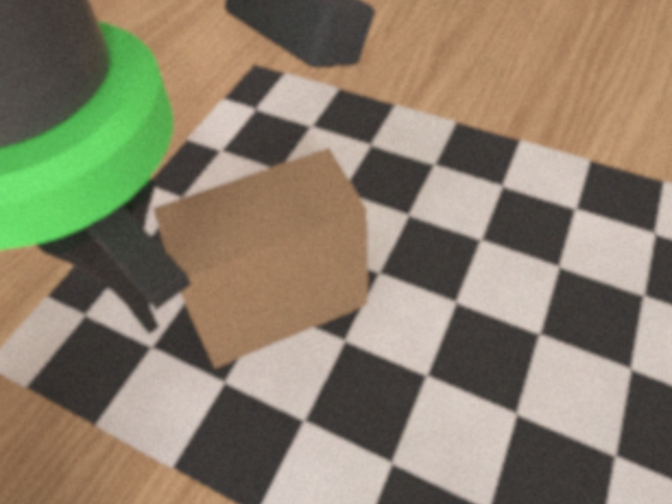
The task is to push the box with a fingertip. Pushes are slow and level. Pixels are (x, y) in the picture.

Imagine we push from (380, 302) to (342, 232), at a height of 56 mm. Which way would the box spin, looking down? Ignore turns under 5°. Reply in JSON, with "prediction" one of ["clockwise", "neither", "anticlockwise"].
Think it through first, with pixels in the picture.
In the picture, it goes mostly up.
The center of mass is at (270, 260). Projected to the push's height, it's at (267, 245).
The push's line passes right of the center of mass.
Pushing up, right of the center of mass, turns it counterclockwise.
Answer: {"prediction": "anticlockwise"}
